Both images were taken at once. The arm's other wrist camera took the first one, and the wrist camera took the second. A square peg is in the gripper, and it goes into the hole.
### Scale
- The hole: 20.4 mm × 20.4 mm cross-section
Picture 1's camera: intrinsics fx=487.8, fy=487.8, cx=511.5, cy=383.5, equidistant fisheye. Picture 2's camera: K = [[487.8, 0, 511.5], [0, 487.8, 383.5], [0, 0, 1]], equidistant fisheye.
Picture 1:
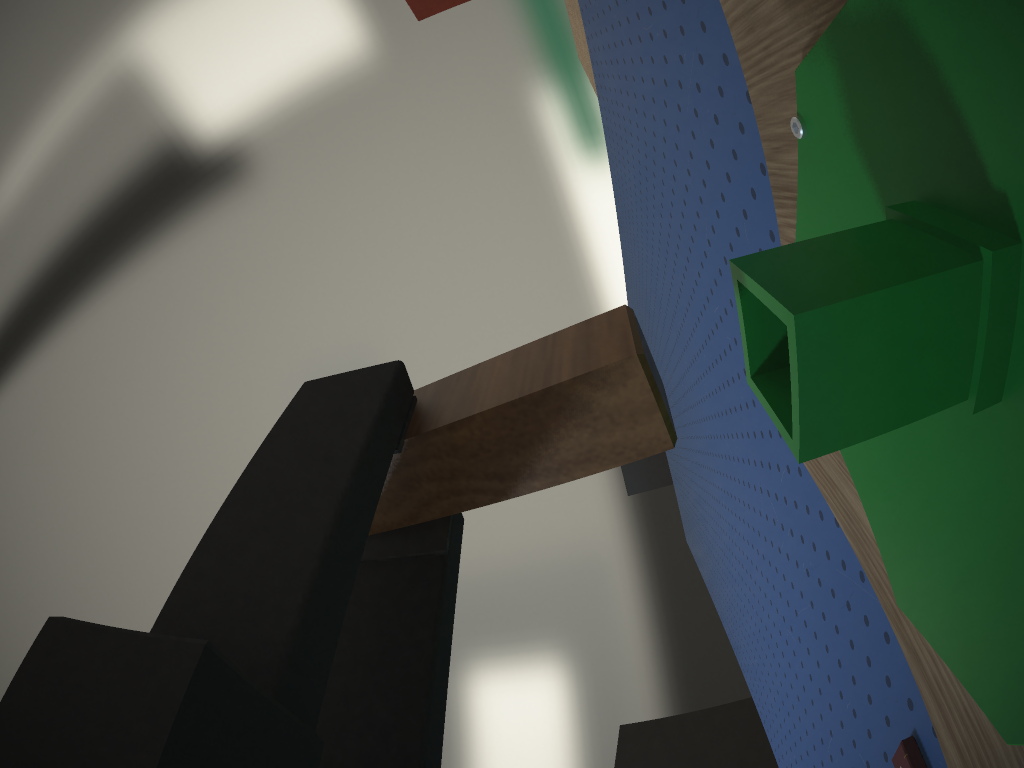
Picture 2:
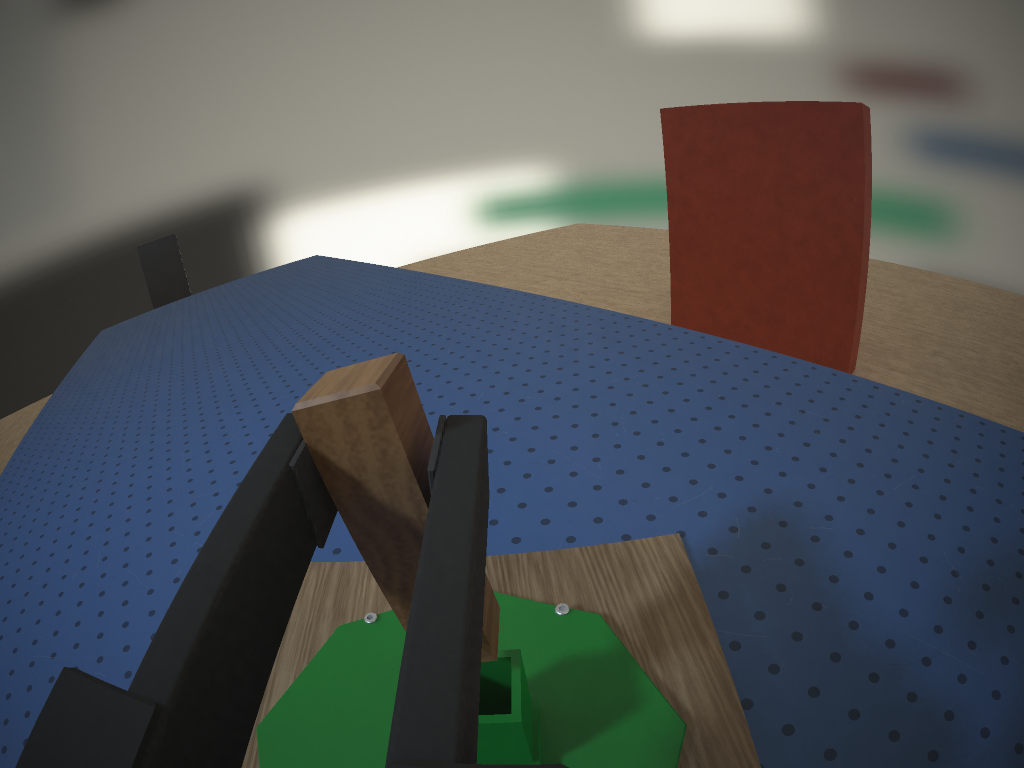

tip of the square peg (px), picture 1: (655, 371)
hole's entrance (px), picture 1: (765, 356)
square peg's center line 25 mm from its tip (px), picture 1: (525, 418)
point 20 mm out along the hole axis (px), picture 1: (652, 388)
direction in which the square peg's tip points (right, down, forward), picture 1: [0.88, -0.34, -0.33]
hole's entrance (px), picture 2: (476, 685)
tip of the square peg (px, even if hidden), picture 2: (466, 639)
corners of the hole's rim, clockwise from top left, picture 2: (446, 659), (511, 656), (511, 713), (440, 715)
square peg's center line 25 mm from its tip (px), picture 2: (435, 577)
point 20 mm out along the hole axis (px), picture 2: (463, 651)
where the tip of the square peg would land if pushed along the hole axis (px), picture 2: (477, 671)
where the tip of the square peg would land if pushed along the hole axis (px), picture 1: (754, 342)
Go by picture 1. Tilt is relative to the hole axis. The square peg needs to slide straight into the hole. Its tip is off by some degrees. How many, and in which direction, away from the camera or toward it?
7 degrees, toward the camera.
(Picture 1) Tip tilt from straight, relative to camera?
7° toward the camera.
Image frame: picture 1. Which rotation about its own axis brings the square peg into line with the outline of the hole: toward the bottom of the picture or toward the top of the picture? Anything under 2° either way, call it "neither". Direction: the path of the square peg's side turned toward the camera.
neither
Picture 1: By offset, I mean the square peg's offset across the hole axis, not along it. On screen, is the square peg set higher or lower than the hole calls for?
higher
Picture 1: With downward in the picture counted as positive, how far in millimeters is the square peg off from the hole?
-2.7 mm
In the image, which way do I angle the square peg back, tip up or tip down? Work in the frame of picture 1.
Tip down
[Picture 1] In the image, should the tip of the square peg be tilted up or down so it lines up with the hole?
down
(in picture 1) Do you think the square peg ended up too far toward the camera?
No
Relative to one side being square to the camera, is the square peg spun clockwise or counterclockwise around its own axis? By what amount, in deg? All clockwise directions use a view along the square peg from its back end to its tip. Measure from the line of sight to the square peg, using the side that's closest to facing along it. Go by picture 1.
31° clockwise
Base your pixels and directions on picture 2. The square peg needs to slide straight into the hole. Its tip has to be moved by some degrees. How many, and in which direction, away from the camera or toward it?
6 degrees, away from the camera.
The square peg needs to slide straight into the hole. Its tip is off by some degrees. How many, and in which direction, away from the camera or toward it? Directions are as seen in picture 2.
6 degrees, toward the camera.
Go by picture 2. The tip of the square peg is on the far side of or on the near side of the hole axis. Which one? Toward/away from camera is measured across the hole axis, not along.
far side
